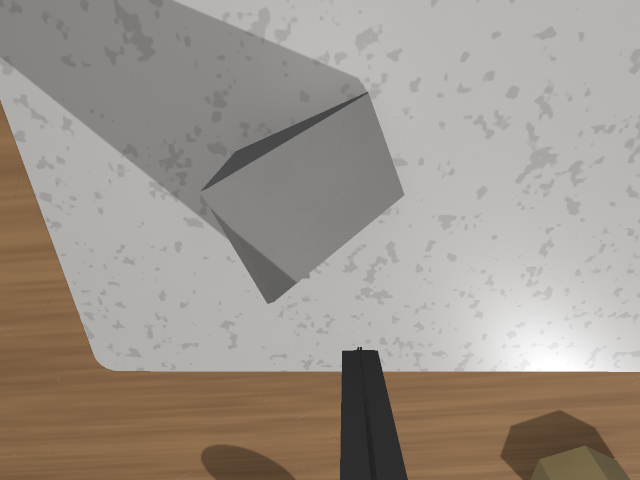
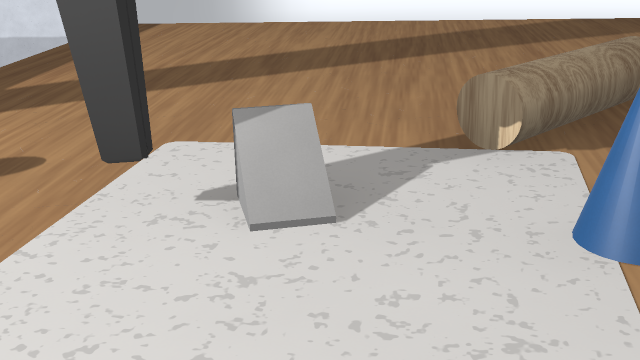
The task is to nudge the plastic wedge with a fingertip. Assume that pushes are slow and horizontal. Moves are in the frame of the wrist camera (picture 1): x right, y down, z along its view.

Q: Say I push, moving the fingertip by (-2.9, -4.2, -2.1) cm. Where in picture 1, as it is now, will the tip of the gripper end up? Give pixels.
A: (267, 242)

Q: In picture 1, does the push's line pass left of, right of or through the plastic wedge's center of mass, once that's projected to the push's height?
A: Left of it

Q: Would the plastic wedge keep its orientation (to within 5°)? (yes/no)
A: no

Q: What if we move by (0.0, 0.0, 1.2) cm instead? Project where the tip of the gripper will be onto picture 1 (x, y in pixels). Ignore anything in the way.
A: (355, 355)

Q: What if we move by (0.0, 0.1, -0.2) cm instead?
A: (358, 369)

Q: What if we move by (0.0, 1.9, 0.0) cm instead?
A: (358, 419)

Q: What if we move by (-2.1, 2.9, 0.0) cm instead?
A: (297, 449)
